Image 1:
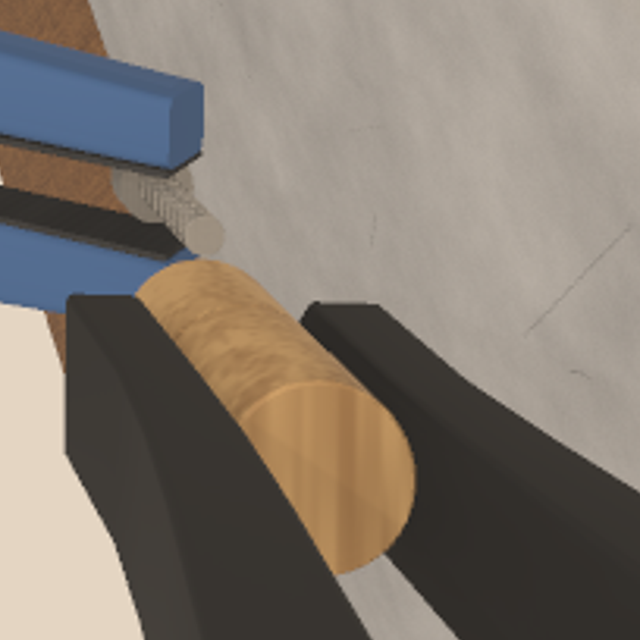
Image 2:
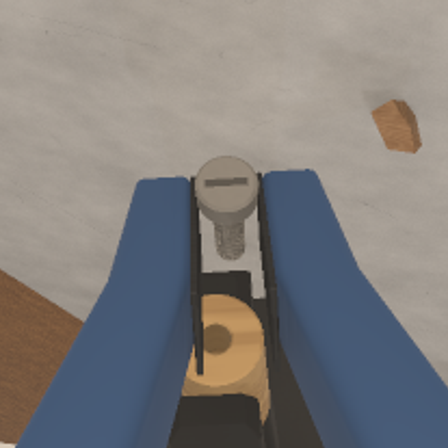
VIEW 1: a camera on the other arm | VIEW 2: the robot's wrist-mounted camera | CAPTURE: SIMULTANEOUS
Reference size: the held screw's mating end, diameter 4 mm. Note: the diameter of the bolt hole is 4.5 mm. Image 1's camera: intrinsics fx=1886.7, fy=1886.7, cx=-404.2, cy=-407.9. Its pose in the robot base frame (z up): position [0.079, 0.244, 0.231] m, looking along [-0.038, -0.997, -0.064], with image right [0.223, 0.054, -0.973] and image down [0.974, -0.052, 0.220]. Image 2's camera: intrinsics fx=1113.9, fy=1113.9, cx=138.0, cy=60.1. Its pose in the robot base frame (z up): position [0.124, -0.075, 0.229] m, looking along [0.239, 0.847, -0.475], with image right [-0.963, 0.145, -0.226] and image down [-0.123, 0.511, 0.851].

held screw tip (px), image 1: [204, 236]
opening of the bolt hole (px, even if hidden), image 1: [201, 338]
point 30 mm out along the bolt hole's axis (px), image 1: [111, 232]
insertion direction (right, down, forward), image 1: [-0.02, -0.04, -1.00]
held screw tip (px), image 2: [230, 248]
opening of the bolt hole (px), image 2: [215, 337]
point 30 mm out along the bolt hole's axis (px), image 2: [197, 246]
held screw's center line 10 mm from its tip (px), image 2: [228, 214]
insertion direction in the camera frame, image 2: [0.13, 0.57, 0.81]
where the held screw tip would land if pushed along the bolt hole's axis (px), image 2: [237, 299]
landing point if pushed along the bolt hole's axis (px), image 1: [267, 298]
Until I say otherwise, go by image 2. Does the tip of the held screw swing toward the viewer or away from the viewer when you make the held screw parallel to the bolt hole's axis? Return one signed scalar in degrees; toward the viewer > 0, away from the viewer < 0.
+1.4
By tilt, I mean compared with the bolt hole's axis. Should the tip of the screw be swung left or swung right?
It should be swung right.
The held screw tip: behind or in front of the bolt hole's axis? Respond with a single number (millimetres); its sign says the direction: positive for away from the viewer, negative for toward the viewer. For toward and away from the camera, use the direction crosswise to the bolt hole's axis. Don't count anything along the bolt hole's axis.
+5.2
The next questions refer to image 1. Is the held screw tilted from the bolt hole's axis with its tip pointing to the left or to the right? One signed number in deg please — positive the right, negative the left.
+1.2
